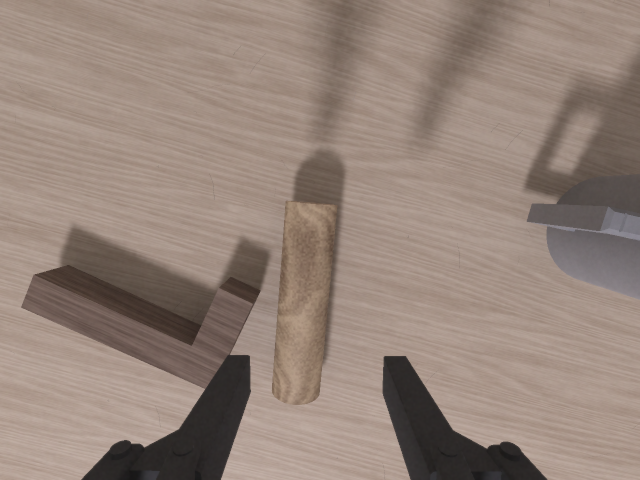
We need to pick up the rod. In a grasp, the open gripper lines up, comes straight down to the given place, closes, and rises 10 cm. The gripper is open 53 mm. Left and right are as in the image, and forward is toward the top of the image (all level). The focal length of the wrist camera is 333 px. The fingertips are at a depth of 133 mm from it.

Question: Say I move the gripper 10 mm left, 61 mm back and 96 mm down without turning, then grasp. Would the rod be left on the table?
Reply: No
